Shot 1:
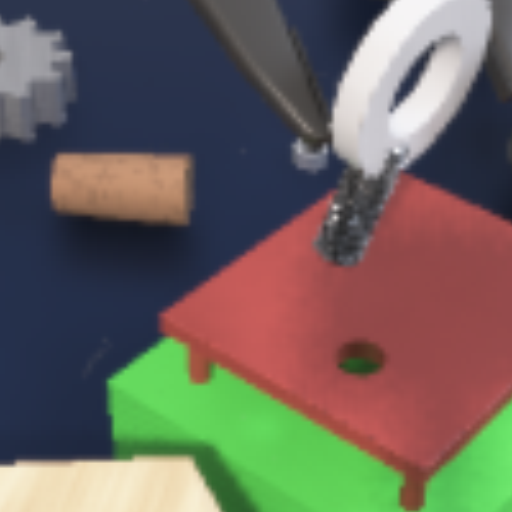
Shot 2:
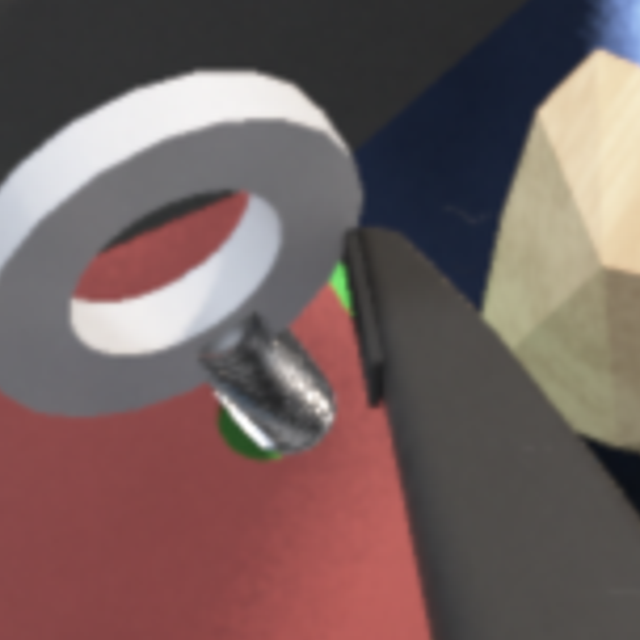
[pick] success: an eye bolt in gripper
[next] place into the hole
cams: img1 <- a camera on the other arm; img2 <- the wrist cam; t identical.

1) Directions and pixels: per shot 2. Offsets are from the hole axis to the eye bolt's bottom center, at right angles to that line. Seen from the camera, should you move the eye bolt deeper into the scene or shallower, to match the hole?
Deeper

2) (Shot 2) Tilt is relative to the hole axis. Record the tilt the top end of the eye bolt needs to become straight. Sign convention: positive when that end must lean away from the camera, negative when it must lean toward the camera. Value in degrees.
4°

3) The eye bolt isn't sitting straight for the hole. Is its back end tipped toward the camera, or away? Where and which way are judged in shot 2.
Toward

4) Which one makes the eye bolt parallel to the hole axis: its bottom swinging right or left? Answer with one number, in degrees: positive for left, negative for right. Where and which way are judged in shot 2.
21

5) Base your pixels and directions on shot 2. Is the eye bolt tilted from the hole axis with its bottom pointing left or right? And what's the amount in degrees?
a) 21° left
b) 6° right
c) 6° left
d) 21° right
d
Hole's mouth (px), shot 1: [360, 357]
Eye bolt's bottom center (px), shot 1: [336, 254]
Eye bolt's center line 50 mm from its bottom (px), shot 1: [438, 19]
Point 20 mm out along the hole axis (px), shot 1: [365, 280]
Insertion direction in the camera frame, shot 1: [-0.02, 0.74, 0.67]
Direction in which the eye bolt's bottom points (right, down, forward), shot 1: [-0.35, 0.79, 0.51]
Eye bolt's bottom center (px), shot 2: [293, 410]
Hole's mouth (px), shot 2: [260, 417]
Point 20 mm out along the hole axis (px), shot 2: [267, 343]
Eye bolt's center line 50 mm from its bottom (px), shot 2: [116, 189]
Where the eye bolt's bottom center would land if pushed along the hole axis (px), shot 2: [282, 485]
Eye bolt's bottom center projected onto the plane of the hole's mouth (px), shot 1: [332, 336]
